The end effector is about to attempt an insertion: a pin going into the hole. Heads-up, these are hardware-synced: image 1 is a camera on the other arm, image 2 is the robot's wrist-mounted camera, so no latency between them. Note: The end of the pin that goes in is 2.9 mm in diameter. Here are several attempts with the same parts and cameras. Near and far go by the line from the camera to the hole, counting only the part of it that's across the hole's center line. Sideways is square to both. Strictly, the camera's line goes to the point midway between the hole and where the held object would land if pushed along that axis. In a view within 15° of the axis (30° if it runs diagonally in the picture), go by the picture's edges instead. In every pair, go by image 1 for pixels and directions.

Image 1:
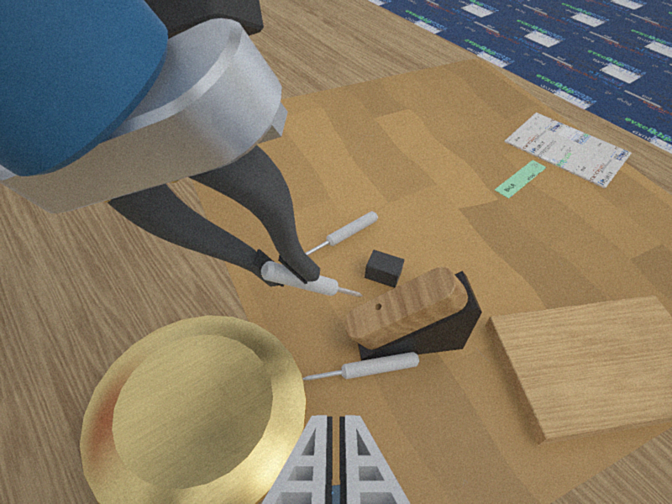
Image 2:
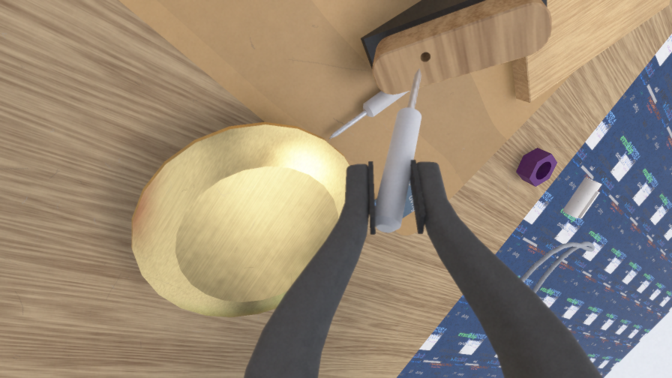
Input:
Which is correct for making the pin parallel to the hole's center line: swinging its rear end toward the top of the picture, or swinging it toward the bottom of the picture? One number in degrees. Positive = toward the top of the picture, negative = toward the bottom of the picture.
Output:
+15
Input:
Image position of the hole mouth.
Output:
[378, 306]
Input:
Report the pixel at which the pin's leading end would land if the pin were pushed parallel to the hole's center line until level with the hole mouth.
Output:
[374, 305]
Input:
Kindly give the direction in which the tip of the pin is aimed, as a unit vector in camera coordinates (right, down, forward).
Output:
[0.66, 0.24, 0.71]
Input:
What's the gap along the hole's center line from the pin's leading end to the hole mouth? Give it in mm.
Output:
14.8 mm

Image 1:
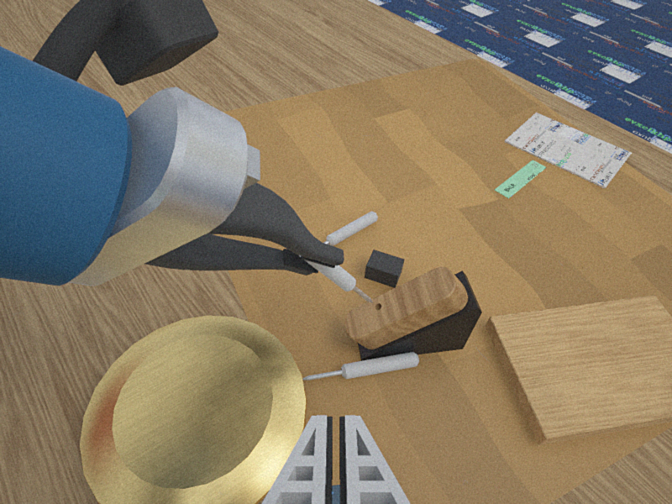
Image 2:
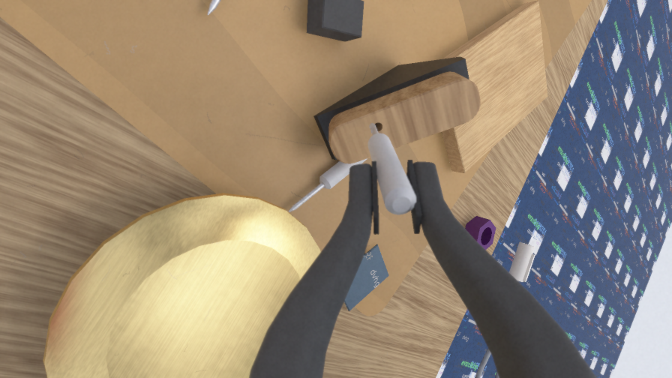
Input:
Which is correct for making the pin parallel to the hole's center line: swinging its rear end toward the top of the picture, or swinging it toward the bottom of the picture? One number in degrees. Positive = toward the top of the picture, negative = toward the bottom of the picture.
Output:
0
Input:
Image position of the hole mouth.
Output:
[378, 306]
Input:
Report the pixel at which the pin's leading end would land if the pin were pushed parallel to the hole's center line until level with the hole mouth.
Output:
[373, 303]
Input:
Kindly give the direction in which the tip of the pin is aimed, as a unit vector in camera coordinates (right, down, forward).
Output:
[0.55, 0.47, 0.69]
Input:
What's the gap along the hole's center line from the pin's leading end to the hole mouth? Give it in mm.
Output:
1.5 mm

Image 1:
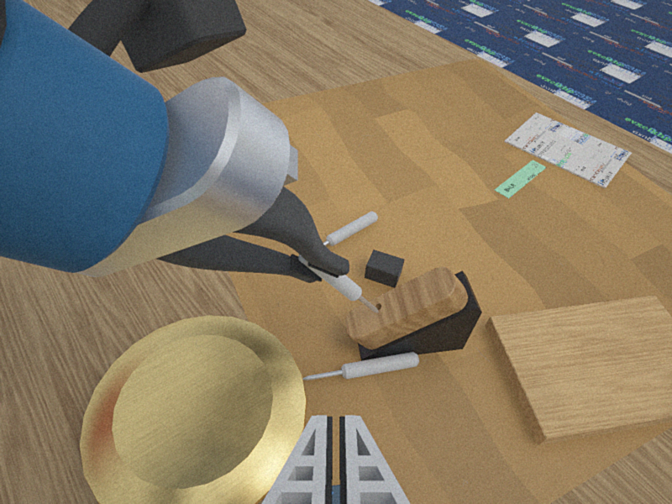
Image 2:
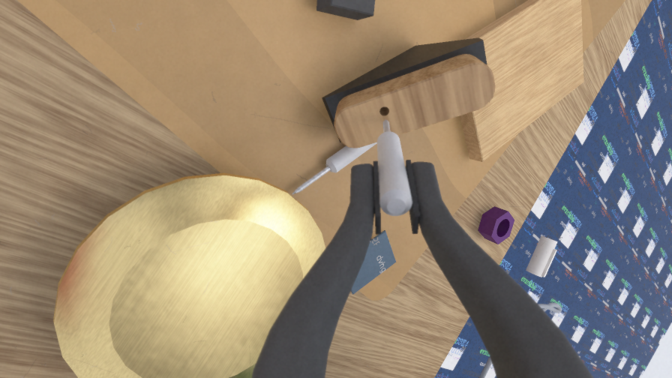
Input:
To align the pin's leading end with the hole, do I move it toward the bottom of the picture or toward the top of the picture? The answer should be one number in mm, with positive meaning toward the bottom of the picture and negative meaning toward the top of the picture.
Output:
-2.9
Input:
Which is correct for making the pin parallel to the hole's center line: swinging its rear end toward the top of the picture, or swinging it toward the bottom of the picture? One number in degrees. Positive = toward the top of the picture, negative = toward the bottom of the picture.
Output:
-1
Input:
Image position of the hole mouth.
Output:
[378, 306]
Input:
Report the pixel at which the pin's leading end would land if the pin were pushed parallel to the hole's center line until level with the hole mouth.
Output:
[378, 313]
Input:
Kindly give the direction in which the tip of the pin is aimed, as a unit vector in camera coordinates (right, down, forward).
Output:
[0.56, 0.49, 0.67]
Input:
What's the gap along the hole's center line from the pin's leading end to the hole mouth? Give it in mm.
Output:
0.2 mm
